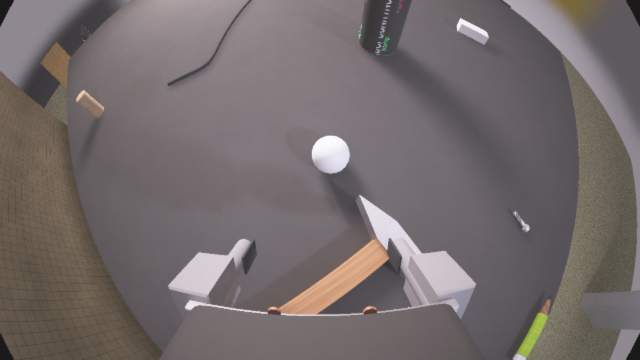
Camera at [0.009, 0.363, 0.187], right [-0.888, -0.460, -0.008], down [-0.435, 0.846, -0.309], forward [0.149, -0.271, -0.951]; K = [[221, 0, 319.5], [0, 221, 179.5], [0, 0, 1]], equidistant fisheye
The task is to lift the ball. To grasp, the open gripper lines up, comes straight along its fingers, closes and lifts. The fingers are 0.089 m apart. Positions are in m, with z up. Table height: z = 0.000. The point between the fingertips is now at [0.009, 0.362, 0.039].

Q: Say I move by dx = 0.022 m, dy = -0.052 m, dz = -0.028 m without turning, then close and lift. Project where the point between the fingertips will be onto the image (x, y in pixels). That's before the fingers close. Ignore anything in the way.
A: [326, 179]

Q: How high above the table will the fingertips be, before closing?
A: 0.011 m

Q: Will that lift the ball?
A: No.

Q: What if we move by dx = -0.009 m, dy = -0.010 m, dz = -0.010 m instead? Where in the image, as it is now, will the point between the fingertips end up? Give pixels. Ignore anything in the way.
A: [340, 241]

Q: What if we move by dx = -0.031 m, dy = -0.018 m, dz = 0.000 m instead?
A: [374, 244]
